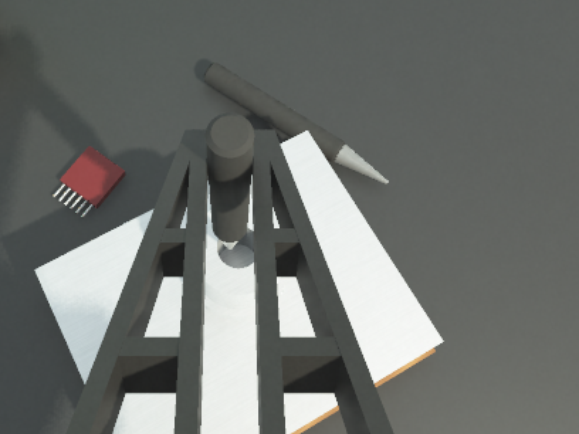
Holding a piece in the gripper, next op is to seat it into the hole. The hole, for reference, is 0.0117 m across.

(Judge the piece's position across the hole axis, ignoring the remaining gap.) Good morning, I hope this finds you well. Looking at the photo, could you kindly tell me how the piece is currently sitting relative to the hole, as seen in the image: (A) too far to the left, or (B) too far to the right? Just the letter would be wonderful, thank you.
A
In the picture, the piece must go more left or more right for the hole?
More right
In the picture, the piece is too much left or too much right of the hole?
Too much left
